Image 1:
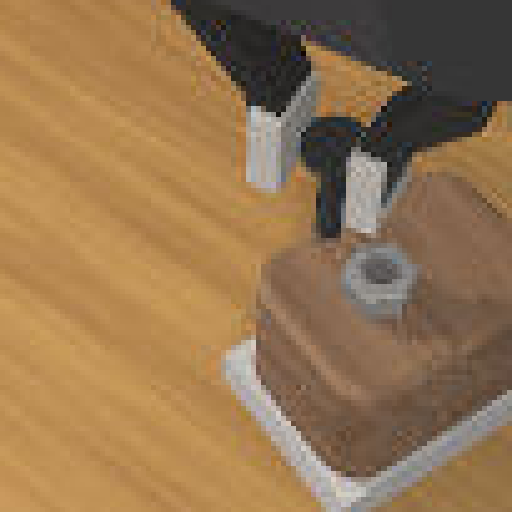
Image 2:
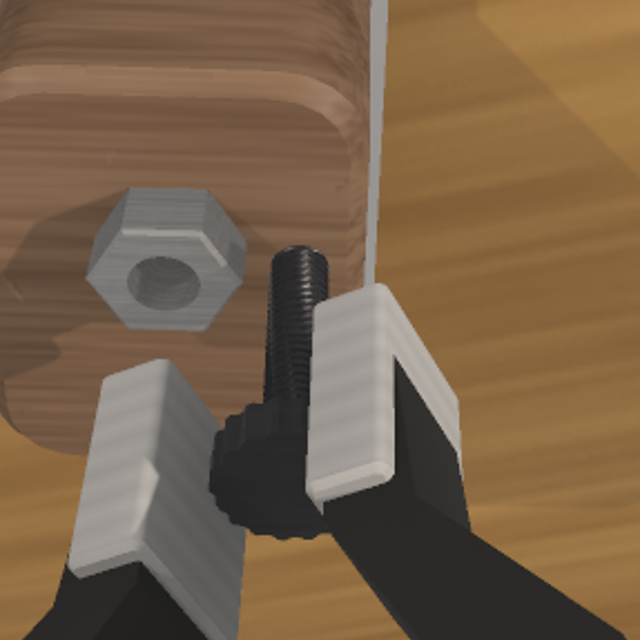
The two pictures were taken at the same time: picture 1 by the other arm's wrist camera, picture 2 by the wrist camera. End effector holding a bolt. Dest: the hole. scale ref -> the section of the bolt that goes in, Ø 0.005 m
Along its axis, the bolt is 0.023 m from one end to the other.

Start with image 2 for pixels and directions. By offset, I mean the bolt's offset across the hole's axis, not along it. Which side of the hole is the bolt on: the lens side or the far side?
the lens side
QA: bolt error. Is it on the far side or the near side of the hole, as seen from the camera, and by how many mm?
Near side, 3.8 mm
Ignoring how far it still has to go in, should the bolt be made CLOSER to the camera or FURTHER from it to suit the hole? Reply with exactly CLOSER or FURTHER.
FURTHER
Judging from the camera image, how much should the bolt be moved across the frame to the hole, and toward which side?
11.1 mm toward the left
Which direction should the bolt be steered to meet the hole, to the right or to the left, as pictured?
It should be steered to the left.
